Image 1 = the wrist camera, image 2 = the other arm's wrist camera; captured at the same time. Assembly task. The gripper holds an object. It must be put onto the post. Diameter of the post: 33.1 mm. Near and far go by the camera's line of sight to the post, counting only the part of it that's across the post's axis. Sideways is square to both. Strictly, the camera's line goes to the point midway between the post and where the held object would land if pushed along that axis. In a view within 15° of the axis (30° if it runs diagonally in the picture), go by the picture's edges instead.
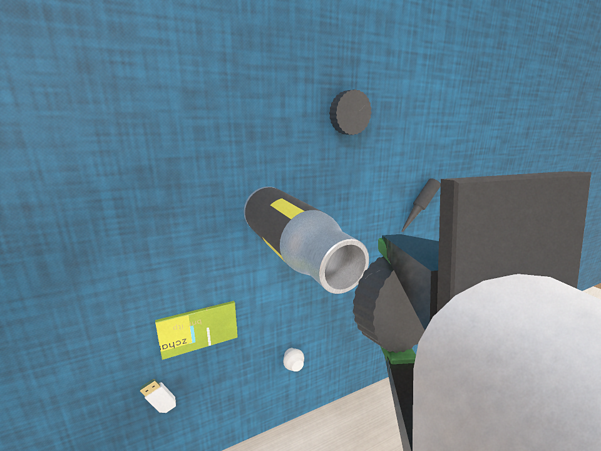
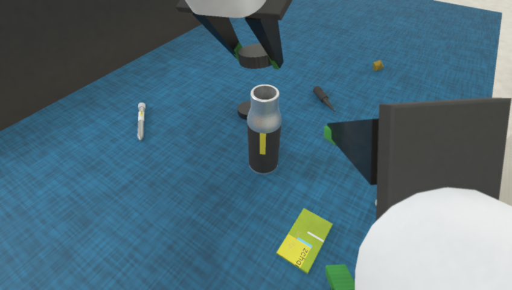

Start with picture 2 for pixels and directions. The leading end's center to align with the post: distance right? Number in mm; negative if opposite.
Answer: 8.0
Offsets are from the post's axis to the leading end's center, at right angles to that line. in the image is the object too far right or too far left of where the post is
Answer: too far left
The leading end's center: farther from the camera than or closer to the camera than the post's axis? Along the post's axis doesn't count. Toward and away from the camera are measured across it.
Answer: closer
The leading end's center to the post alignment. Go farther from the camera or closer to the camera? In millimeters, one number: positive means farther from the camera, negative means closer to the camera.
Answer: 1.8
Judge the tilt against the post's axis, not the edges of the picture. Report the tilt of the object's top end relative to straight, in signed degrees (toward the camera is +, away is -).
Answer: -8°
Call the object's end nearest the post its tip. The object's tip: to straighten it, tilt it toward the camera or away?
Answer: Away, by 8°.
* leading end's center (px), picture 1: [387, 296]
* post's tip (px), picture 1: [345, 267]
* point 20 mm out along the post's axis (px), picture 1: [368, 283]
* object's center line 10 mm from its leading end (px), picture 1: [406, 304]
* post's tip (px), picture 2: [264, 92]
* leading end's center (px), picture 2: [257, 61]
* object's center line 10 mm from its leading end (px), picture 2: [257, 51]
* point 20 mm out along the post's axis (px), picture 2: [265, 77]
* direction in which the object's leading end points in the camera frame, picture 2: [0.09, 0.78, 0.62]
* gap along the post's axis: 40.2 mm
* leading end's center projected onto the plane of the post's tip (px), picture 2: [257, 93]
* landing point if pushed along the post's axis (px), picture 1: [337, 260]
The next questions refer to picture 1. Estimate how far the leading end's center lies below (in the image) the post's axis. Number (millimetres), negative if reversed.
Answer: -0.6
